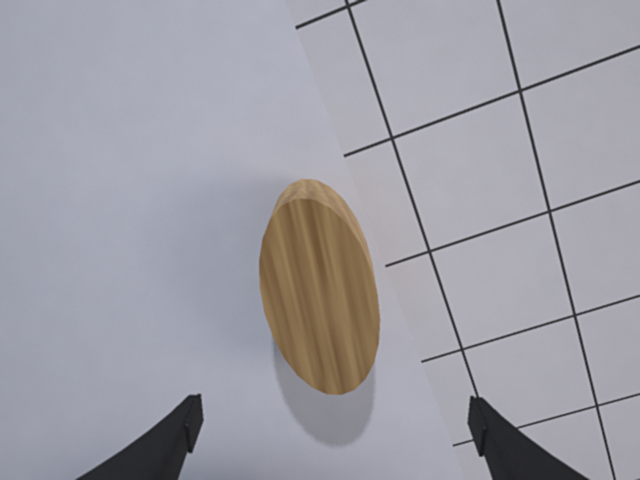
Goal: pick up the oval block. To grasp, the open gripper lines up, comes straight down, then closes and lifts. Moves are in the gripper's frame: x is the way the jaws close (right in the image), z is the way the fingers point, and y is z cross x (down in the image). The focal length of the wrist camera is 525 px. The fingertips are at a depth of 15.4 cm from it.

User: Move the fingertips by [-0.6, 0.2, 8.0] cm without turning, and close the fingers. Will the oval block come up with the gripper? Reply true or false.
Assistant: true

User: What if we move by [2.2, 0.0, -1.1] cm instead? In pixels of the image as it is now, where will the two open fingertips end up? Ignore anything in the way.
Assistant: [271, 433] and [559, 436]

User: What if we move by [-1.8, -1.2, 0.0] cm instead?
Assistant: [138, 372] and [409, 374]

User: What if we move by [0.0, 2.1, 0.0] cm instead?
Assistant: [208, 462] and [462, 466]
